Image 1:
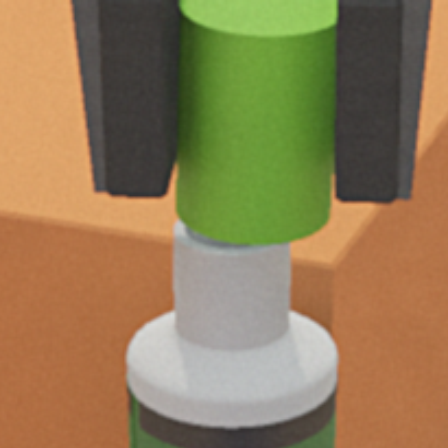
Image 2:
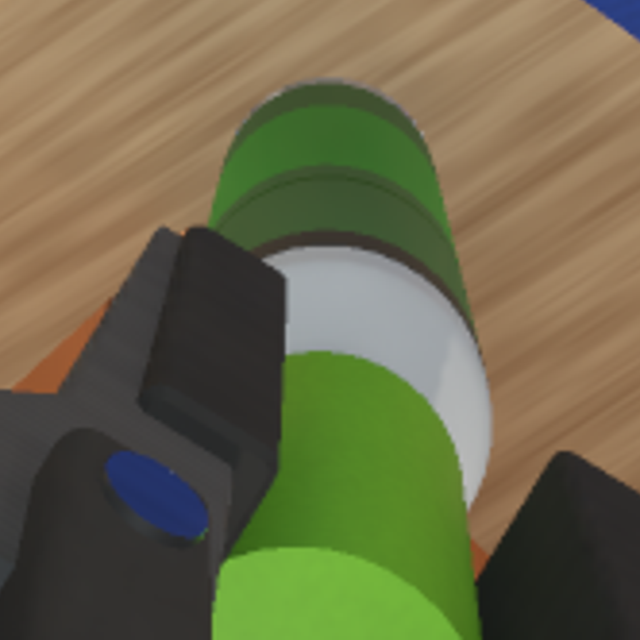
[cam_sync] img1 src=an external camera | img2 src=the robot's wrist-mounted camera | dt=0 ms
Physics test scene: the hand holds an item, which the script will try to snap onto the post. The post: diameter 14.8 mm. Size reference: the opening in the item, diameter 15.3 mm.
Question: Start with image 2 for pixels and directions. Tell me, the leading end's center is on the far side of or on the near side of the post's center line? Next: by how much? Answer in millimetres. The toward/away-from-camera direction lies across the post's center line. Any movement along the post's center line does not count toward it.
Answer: 5.0 mm to the near side
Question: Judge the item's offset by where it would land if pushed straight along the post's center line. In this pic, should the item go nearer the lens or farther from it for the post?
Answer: Farther
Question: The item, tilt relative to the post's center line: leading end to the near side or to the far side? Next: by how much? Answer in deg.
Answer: 1° to the far side
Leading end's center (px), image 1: [252, 212]
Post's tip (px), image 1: [232, 227]
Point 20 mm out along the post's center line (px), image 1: [232, 77]
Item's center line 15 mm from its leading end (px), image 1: [258, 98]
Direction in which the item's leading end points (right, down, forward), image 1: [-0.03, 0.84, 0.53]
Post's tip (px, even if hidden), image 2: [326, 535]
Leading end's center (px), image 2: [321, 492]
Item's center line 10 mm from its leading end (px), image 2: [315, 569]
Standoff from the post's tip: 4.0 mm
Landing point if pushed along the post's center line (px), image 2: [321, 464]
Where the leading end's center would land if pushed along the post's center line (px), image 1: [252, 242]
